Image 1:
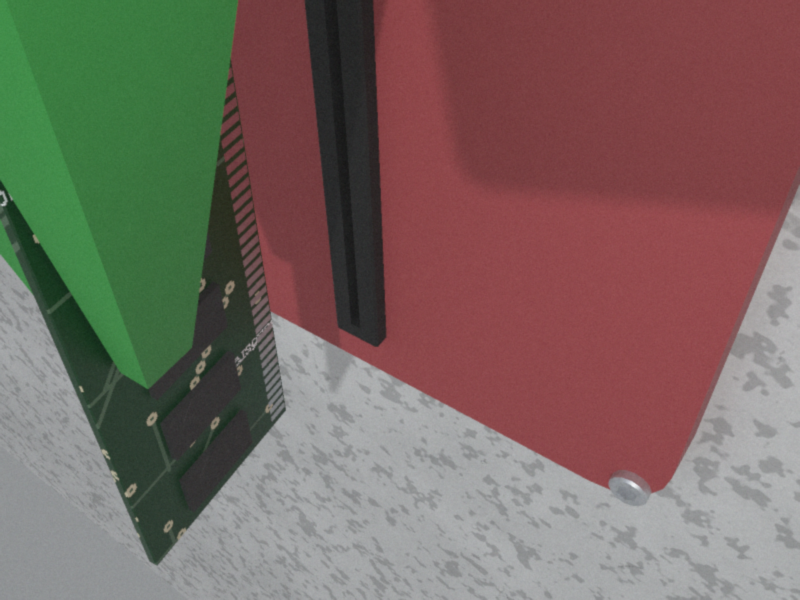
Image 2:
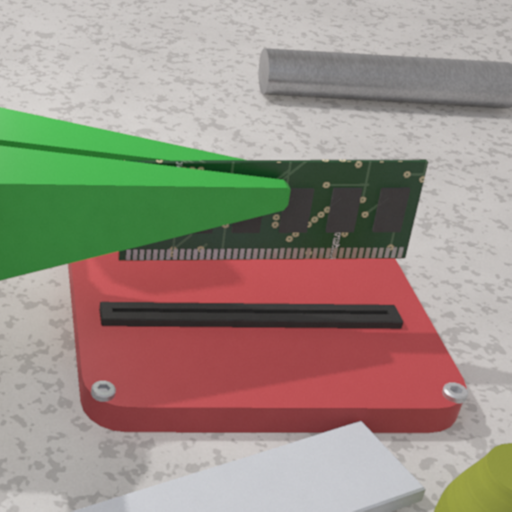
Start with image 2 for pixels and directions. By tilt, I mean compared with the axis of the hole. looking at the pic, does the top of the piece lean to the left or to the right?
left

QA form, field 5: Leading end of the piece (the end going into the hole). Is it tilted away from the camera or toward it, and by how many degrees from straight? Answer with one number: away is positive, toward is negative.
-2°
